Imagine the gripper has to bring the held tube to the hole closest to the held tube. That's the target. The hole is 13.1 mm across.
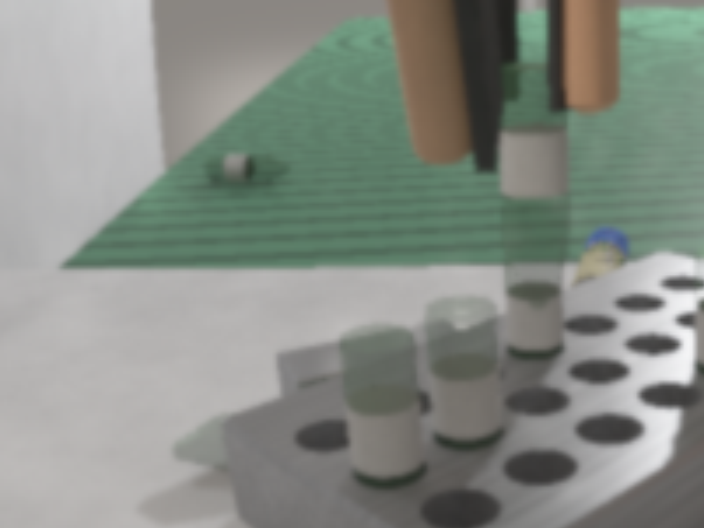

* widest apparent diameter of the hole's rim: 67 px
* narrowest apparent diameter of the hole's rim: 29 px
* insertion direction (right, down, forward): [0.01, 0.97, 0.23]
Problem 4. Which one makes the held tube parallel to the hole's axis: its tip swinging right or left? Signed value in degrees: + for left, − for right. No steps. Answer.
0
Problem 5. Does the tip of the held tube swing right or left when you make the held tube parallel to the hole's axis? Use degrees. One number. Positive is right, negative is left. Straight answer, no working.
0
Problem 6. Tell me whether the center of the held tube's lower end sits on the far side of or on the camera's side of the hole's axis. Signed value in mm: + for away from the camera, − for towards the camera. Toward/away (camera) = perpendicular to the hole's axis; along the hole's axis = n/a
0.8
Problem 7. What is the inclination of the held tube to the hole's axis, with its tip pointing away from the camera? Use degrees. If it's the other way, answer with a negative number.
0
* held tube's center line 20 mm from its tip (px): (535, 203)
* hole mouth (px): (537, 400)
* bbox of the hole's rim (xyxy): [504, 386, 571, 416]
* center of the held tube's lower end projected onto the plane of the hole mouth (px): (541, 399)
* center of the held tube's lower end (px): (538, 306)
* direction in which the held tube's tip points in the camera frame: [0.01, 0.97, 0.23]
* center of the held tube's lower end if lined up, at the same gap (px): (534, 307)
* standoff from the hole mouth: 19.5 mm
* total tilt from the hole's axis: 0 deg
